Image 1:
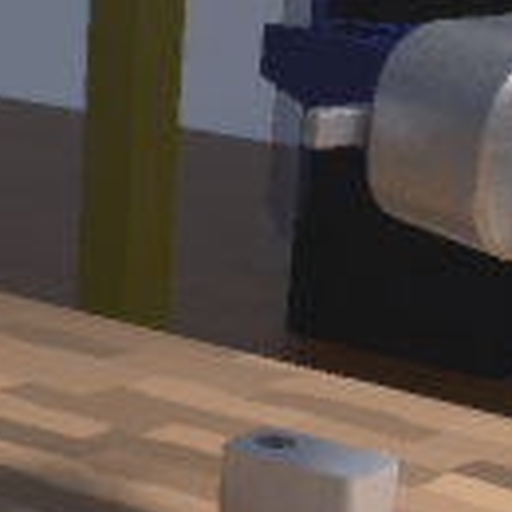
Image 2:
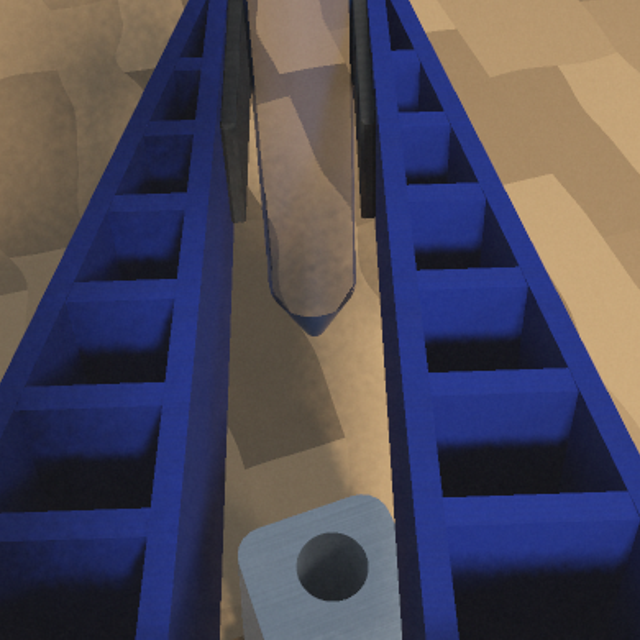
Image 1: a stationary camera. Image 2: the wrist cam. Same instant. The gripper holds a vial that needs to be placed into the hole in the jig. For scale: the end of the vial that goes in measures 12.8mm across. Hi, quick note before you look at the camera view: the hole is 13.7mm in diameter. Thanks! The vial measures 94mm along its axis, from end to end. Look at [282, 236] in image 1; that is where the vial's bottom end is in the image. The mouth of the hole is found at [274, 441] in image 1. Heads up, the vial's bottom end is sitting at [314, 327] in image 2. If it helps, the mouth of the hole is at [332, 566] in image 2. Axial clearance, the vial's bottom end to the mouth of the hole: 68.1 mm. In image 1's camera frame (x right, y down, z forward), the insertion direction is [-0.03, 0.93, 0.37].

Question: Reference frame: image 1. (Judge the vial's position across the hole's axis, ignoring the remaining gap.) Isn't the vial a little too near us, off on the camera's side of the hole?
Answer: Yes
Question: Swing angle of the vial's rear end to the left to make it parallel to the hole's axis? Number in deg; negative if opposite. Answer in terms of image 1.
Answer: 1
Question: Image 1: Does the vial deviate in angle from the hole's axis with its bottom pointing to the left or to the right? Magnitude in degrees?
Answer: left, 1 deg
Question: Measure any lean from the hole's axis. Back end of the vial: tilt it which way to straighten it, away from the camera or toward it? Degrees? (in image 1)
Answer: Away from the camera, 4°
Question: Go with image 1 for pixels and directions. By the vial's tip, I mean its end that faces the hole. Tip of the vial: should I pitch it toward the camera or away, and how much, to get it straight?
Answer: Toward, 4°
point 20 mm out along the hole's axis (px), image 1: [279, 383]
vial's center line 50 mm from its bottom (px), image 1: [298, 77]
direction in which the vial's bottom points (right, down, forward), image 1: [-0.04, 0.90, 0.44]
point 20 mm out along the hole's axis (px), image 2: [333, 506]
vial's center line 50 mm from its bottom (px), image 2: [302, 88]
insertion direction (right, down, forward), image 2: [0.00, 0.80, 0.60]
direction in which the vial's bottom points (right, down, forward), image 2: [0.02, 0.76, 0.65]
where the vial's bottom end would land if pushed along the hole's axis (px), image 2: [315, 564]
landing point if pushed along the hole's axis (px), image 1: [266, 442]
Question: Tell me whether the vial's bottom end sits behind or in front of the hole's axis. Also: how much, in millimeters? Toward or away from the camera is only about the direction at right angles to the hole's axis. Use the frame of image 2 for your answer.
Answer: behind, 0.3 mm
